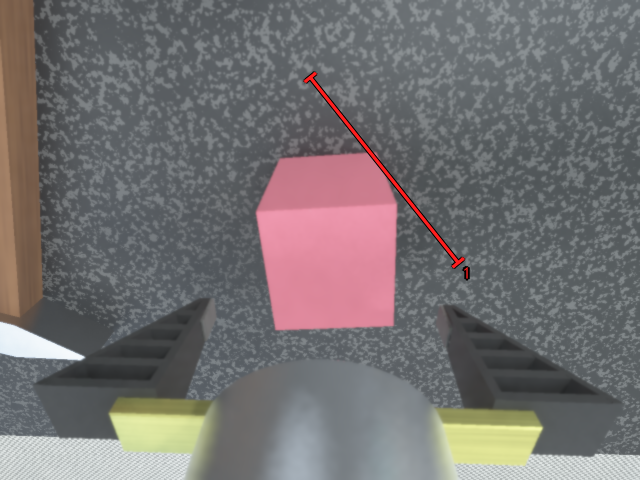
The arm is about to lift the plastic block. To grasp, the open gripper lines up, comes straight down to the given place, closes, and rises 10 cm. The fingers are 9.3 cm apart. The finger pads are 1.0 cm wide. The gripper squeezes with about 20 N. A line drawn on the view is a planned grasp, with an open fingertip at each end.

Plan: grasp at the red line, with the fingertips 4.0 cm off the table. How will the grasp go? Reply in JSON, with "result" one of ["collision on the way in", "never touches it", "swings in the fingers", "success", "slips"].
{"result": "slips"}
